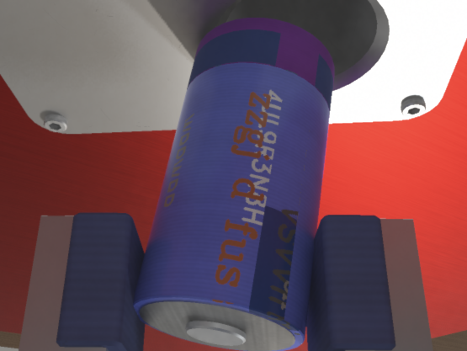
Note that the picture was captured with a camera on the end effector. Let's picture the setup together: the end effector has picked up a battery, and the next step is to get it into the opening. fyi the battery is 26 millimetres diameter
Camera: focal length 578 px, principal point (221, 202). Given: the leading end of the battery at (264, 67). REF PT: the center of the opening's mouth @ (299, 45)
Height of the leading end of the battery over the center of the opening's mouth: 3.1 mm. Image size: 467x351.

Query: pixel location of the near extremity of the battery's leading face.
(260, 15)

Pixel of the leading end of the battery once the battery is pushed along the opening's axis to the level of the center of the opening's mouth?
(264, 55)

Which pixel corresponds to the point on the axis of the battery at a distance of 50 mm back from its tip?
(216, 328)

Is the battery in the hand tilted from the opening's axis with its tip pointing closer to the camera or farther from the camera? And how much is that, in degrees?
Farther, 2 degrees

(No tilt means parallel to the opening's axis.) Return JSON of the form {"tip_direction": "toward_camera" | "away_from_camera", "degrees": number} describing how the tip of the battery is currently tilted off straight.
{"tip_direction": "away_from_camera", "degrees": 2}

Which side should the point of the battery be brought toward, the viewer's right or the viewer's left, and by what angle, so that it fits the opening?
The viewer's left, 9°

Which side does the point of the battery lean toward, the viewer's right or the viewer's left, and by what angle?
The viewer's right, 9°

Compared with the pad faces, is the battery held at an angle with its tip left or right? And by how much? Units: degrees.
Right, 9 degrees

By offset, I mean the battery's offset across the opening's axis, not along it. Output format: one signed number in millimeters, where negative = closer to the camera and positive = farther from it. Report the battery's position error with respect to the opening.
2.0

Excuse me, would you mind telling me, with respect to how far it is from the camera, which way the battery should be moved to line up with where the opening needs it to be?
Nearer the camera

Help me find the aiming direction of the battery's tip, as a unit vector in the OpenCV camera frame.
[0.18, -0.88, 0.45]

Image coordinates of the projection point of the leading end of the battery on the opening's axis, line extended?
(300, 58)

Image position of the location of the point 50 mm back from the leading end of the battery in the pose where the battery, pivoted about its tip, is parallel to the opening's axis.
(271, 334)

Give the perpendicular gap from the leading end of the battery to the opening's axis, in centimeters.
0.70 cm
